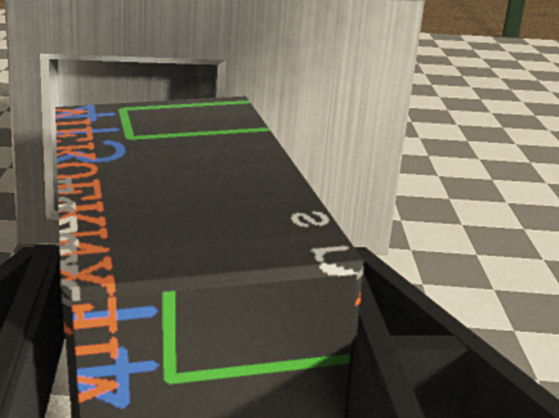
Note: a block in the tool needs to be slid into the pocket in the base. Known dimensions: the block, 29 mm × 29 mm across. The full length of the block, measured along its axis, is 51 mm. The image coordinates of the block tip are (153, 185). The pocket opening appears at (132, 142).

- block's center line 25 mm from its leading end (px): (177, 266)
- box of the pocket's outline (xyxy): [47, 60, 218, 218]
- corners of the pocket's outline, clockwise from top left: (47, 60), (218, 66), (210, 218), (52, 213)
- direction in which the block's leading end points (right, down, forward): [-0.17, -0.38, 0.91]
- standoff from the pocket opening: 24.4 mm
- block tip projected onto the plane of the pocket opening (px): (159, 130)
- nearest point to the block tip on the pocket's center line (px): (121, 199)
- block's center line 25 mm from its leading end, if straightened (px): (144, 266)
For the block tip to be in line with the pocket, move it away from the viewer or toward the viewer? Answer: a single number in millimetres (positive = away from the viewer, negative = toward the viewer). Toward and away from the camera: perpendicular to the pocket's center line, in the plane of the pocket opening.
3.3
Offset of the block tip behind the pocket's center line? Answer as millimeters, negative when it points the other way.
-3.3
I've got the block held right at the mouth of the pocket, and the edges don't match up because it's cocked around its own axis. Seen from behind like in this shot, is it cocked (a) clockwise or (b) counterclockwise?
b
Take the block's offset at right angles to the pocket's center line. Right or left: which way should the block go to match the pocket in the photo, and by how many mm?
Left, 4.7 mm
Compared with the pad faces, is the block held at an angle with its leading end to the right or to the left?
left
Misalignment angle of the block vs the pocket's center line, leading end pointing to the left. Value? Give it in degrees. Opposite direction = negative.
10
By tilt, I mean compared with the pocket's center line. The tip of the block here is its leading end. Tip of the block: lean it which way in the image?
Right
